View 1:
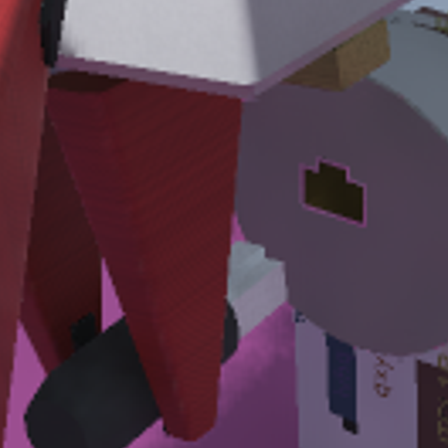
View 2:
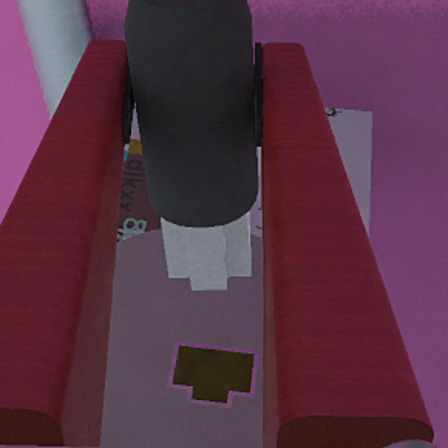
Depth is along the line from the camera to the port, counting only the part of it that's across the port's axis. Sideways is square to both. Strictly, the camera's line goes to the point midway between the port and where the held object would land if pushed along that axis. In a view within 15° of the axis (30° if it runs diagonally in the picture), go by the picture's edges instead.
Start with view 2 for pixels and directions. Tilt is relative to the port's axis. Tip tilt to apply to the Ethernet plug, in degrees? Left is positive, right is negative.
+3.5°
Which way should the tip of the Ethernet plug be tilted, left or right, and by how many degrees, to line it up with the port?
Left, 3.5 degrees
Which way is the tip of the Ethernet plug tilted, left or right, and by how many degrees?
Right, 3.5 degrees
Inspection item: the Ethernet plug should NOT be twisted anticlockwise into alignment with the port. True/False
True
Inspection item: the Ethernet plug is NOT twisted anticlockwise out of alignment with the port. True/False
False
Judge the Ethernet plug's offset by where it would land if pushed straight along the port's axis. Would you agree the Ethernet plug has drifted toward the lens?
No
